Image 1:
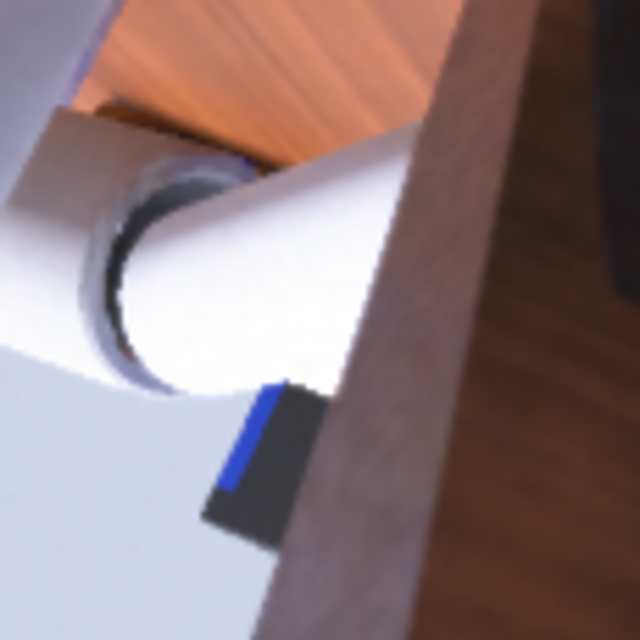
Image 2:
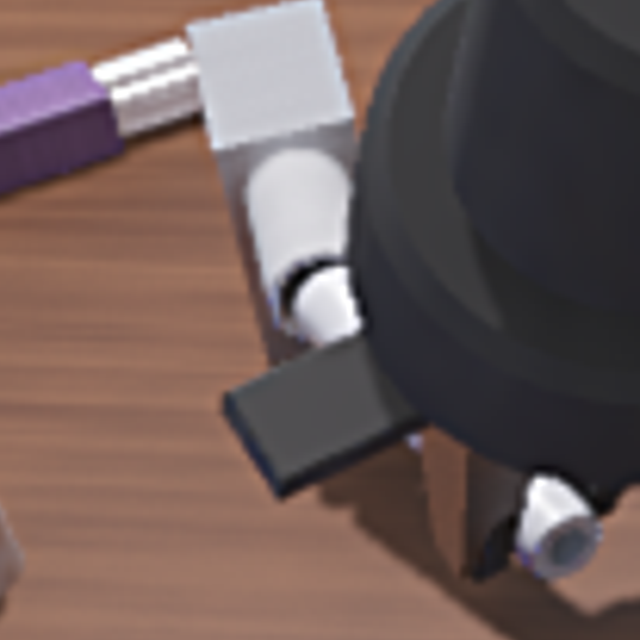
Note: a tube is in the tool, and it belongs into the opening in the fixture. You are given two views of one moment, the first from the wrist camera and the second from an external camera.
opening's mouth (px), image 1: [192, 275]
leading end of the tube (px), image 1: [211, 298]
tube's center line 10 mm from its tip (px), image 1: [289, 275]
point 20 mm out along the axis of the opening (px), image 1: [423, 349]
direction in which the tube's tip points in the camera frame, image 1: [-0.60, 0.21, 0.77]
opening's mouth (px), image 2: [323, 297]
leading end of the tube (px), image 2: [329, 301]
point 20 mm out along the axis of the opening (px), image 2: [340, 366]
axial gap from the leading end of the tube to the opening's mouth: 3 mm
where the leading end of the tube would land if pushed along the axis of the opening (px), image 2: [327, 290]
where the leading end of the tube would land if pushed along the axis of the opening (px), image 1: [175, 287]

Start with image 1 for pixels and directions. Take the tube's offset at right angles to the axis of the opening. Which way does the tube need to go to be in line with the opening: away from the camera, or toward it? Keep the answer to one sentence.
It needs to go away from the camera.

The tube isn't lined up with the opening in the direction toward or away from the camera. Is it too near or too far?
Too near

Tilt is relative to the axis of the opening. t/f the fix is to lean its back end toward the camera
false

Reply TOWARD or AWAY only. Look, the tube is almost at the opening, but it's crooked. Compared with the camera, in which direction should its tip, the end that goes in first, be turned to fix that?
TOWARD

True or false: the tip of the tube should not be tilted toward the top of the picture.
False
